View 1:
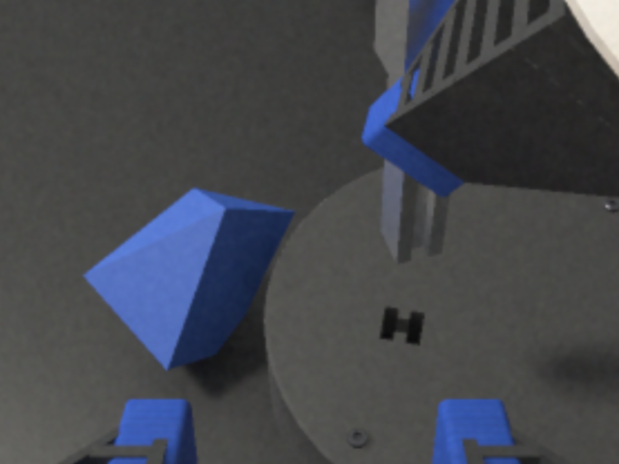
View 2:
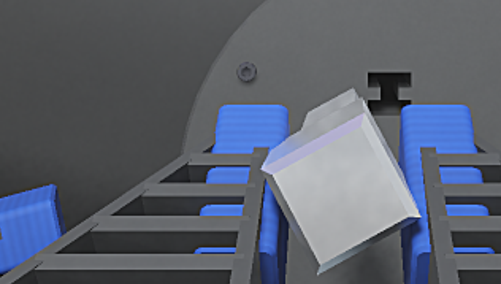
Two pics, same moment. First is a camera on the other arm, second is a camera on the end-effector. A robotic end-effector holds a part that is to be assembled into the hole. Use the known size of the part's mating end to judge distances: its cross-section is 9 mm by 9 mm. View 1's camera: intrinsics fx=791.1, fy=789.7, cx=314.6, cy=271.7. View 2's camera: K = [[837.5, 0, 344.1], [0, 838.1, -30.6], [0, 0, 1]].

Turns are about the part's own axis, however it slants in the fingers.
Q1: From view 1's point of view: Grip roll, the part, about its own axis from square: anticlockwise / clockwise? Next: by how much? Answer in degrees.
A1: anticlockwise, 28°
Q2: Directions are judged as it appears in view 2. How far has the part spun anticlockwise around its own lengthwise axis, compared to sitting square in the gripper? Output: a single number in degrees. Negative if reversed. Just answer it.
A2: +28
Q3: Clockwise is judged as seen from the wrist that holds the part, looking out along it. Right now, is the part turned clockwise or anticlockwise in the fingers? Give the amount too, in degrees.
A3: anticlockwise, 28°
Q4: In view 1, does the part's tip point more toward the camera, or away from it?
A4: away
